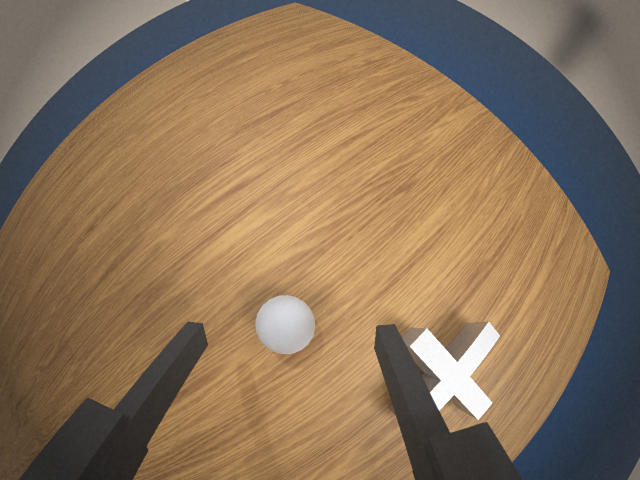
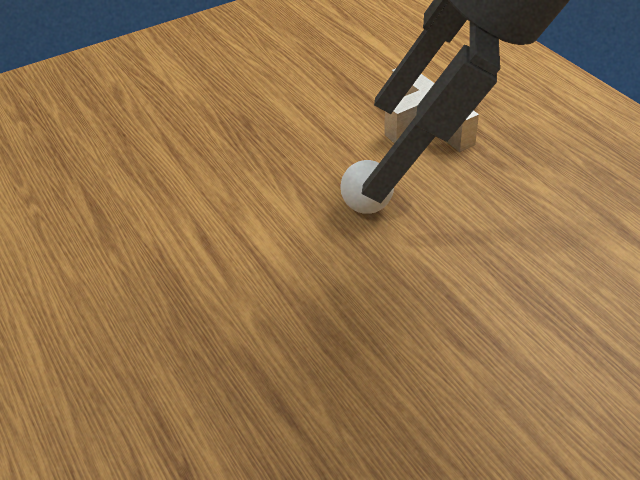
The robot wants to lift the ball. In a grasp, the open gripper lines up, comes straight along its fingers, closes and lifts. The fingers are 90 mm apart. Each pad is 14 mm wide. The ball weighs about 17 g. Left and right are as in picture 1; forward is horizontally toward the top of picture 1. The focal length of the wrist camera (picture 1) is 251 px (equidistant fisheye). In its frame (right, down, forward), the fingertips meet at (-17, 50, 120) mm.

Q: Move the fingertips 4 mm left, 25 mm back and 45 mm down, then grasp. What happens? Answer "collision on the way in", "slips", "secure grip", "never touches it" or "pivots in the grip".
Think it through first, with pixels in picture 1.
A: Open fingertips: (226, 364) and (354, 367)
Their height above the table: 6 mm
Way in: clear.
Between the pads: nothing. They close 8 mm to the side of it.
Answer: never touches it

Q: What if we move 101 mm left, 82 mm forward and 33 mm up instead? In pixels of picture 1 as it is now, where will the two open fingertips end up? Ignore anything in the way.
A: (81, 184) and (180, 165)

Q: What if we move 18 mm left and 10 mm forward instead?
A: (178, 313) and (339, 319)
